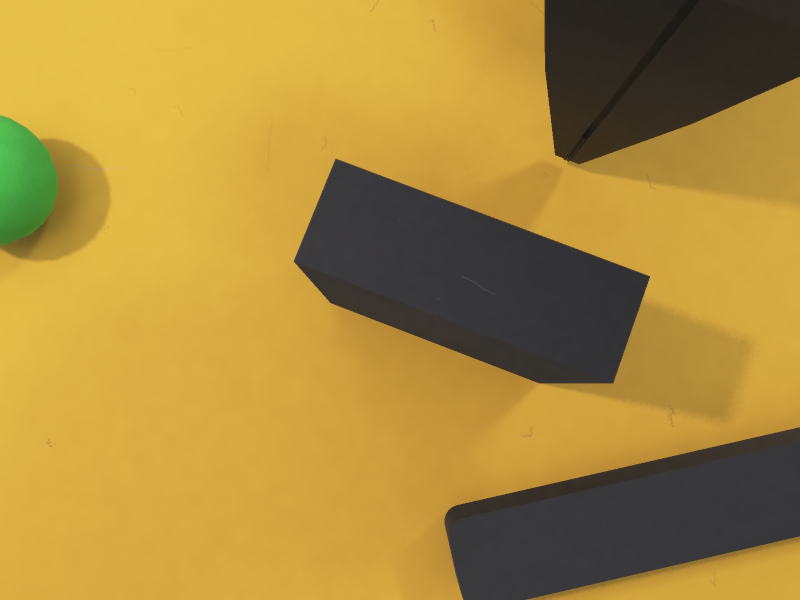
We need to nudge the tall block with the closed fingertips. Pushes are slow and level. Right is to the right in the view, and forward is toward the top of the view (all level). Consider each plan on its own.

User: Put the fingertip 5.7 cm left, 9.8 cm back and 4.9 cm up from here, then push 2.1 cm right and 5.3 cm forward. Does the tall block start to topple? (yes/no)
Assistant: yes

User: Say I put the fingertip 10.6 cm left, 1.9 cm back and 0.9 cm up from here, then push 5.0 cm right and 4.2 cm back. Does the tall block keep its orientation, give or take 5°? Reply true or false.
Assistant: false

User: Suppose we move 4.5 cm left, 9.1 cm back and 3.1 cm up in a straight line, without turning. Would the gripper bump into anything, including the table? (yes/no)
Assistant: yes
